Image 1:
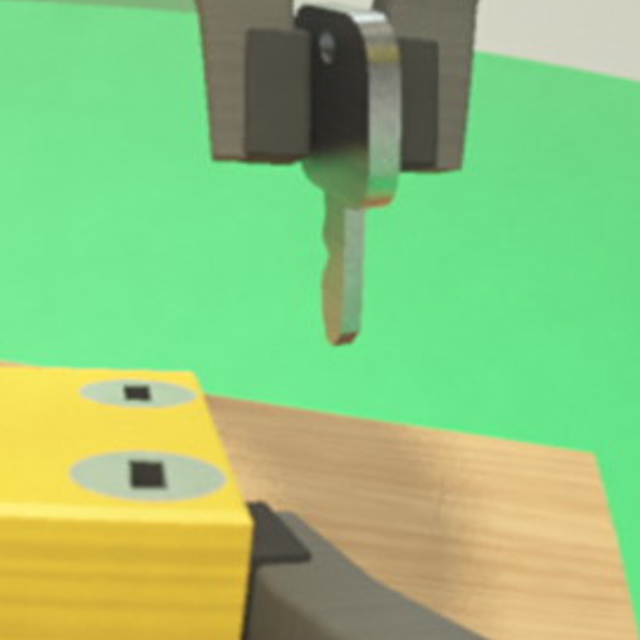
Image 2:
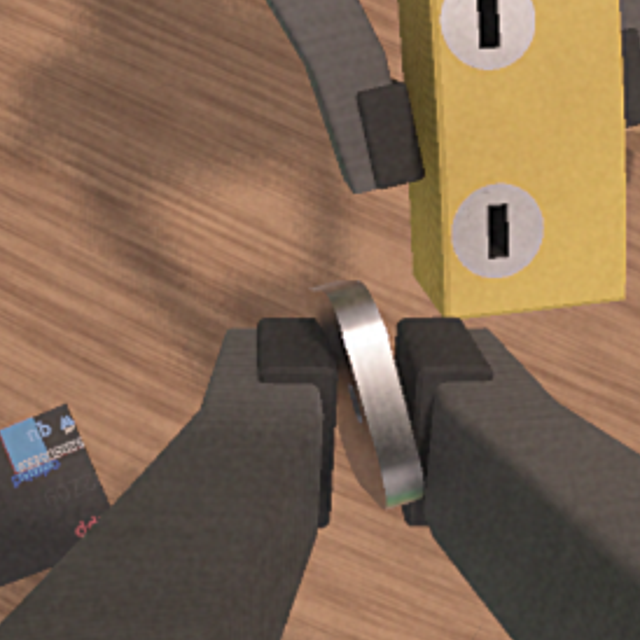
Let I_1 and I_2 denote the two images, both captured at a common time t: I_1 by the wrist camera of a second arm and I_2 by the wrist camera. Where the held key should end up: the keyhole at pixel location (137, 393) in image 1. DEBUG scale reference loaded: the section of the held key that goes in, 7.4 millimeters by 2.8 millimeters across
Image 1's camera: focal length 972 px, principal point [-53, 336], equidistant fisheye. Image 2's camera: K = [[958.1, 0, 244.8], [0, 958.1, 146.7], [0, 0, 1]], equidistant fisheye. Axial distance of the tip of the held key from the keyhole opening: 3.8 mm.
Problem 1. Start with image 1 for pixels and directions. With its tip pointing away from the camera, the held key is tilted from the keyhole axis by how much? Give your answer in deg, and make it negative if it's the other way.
15
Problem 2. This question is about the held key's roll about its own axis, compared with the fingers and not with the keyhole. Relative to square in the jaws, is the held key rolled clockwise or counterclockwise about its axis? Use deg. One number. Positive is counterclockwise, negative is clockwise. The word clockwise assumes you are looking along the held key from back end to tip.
16
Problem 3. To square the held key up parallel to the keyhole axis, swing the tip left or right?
left
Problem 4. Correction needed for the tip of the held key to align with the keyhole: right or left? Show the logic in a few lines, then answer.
Tip at [338, 342], keyhole at [137, 393]
Gap along the axis ≈ 3.8 mm
Pushed straight in, it lands at [336, 370]
Its miss has a component of 196.9 px right
Scale that way ≈ 8.18 px/mm
Offset = 196.9 / 8.18 = 24.1 mm
Final answer: left
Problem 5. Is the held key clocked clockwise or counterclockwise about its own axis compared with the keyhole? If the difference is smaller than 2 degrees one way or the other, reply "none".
counterclockwise
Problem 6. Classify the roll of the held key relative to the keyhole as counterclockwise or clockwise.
counterclockwise
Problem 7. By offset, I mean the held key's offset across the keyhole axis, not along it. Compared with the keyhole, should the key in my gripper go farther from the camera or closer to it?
It should go closer to the camera.
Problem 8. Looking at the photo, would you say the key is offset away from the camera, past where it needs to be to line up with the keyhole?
Yes
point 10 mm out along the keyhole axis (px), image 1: [140, 305]
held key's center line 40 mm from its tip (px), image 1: [340, 27]
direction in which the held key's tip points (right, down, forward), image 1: [0.12, 0.91, 0.40]
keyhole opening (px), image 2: [498, 231]
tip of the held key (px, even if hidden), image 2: [315, 362]
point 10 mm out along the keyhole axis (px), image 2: [518, 247]
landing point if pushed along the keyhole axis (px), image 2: [313, 353]
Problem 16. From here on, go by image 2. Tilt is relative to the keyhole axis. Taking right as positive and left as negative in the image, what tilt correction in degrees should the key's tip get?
4°
